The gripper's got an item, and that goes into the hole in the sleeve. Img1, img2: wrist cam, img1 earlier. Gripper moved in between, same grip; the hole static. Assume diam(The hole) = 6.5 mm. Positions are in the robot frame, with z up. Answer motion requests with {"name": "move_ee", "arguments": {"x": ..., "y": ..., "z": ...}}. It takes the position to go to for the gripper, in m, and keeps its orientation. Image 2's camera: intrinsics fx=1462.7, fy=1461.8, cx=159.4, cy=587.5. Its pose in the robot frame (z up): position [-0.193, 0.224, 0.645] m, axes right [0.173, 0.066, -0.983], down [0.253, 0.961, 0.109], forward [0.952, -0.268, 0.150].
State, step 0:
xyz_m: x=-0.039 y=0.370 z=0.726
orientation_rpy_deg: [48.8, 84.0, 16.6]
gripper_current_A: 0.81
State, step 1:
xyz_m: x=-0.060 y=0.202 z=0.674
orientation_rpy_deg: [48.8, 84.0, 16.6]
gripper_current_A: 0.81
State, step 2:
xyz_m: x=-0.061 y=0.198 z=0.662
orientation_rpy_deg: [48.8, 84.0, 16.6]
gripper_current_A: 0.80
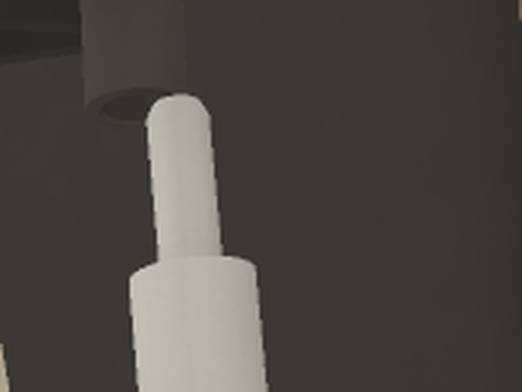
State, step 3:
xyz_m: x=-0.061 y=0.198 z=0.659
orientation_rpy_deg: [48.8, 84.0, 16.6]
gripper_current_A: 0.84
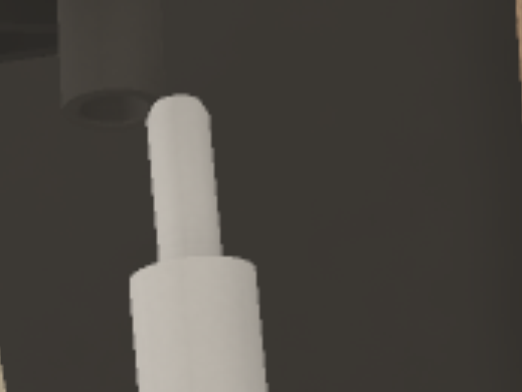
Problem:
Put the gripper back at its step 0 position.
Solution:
{"name": "move_ee", "arguments": {"x": -0.039, "y": 0.370, "z": 0.726}}
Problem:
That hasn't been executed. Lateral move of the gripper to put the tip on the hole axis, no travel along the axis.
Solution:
{"name": "move_ee", "arguments": {"x": -0.058, "y": 0.197, "z": 0.665}}
